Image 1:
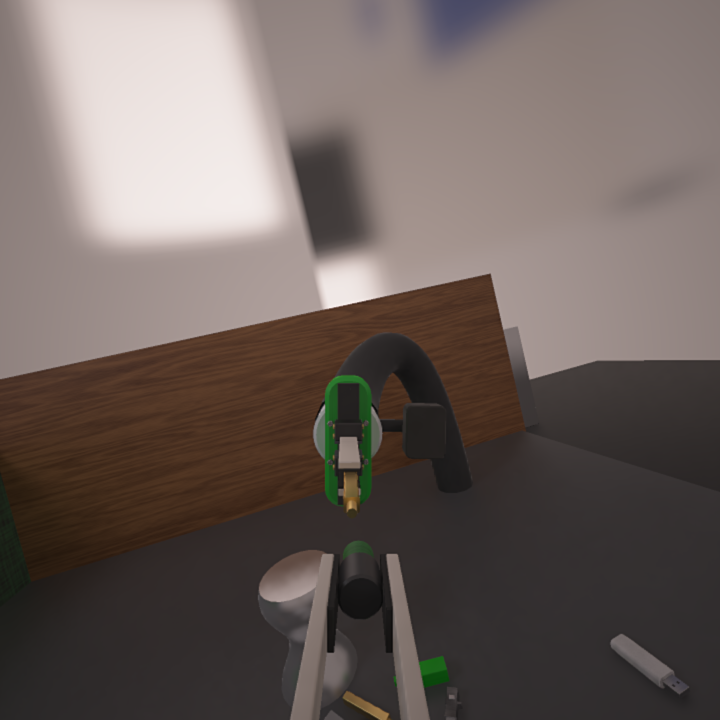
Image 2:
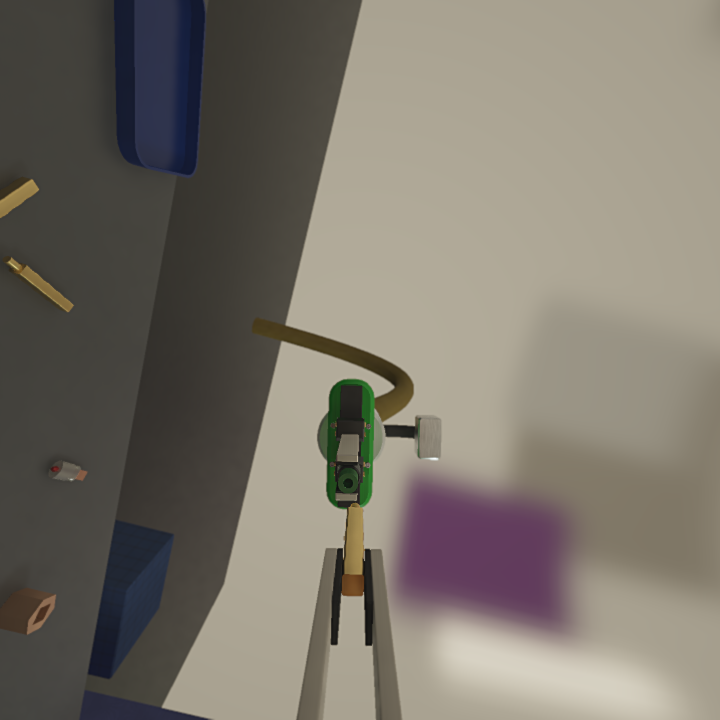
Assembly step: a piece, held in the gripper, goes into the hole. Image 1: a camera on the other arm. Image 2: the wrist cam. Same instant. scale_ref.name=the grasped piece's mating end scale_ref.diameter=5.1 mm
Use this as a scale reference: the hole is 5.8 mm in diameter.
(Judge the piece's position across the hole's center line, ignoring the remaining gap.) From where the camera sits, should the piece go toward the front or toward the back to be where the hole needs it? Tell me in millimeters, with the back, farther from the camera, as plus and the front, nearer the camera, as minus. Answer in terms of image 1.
+5 mm
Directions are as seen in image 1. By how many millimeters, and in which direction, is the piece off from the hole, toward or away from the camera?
5 mm toward the camera
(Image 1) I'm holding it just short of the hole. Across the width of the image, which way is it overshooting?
To the left.
